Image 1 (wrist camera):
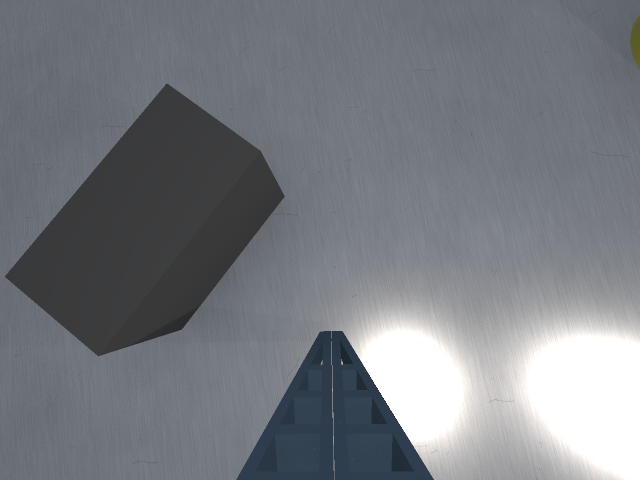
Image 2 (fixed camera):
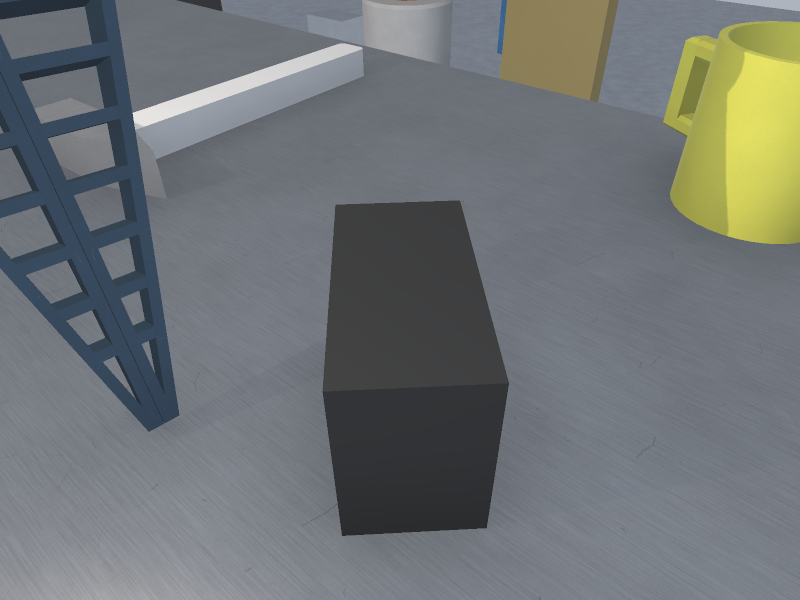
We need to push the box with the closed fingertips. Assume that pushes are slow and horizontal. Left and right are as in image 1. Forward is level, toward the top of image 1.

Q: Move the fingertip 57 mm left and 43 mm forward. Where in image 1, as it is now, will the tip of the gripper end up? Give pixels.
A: (206, 242)

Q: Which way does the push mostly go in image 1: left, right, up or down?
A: left

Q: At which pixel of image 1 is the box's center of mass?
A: (175, 227)

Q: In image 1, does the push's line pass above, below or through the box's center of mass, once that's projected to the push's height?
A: Through it

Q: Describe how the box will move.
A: It slides along with almost no turn.
